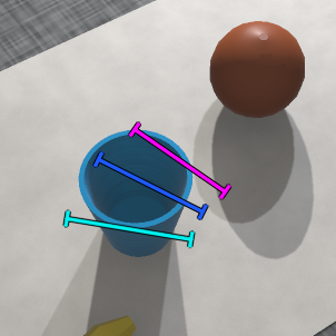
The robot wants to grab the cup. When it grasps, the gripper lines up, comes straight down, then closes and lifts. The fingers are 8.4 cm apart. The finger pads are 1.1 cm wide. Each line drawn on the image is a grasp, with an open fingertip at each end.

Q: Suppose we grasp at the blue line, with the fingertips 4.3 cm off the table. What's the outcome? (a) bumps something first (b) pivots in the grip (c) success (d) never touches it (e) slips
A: c
